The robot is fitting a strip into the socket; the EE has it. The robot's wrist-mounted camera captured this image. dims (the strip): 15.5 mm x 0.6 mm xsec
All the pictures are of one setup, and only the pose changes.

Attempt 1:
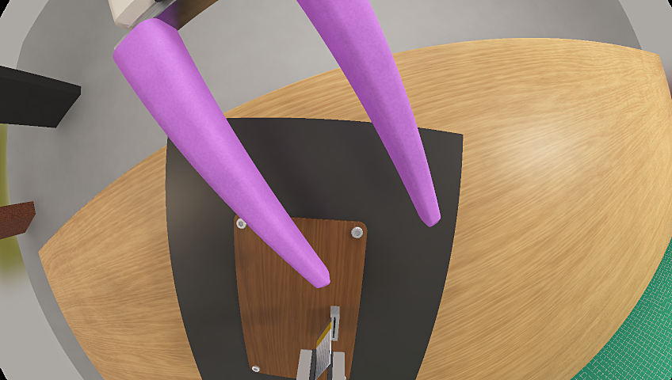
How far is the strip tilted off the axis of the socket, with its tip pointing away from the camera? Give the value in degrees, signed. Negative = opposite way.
0
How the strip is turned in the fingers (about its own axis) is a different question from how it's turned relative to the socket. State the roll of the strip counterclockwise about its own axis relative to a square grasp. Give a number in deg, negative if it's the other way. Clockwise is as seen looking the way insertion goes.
-25
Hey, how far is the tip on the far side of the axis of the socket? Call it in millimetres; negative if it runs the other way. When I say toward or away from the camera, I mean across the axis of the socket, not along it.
-7
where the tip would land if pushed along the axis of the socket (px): (325, 317)
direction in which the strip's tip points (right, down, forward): [-0.01, -0.09, 1.00]

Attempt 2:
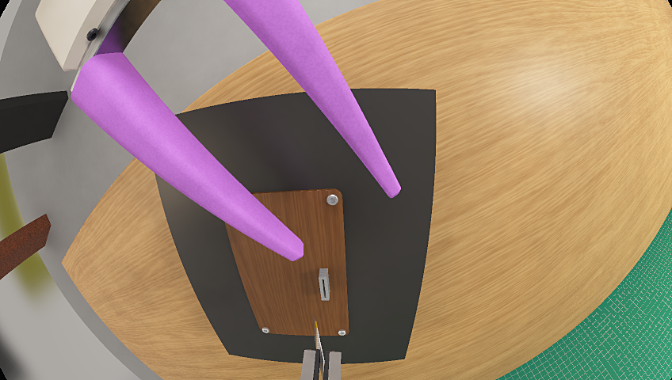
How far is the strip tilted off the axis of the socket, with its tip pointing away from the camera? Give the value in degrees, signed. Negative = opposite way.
16
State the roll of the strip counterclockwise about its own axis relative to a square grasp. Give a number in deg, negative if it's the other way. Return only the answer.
1
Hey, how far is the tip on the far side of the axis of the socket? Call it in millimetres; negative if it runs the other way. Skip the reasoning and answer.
1
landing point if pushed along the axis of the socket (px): (319, 290)
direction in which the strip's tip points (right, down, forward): [-0.19, -0.06, 0.98]

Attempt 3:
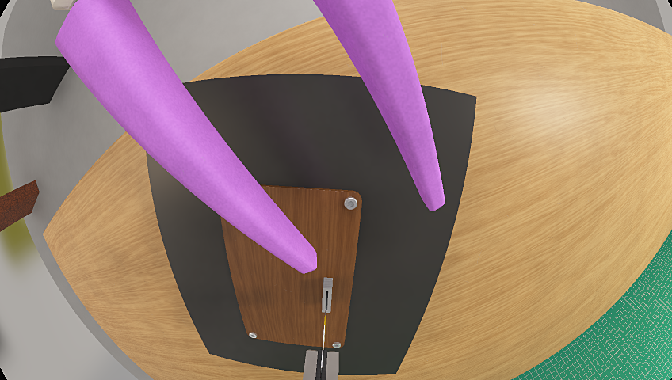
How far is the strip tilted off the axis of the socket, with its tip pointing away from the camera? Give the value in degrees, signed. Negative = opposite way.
0
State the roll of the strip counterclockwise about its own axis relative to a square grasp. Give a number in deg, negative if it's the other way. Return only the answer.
0
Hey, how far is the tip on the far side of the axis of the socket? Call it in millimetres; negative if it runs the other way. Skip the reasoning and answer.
0
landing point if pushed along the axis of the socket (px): (326, 301)
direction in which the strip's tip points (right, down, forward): [0.01, -0.33, 0.94]
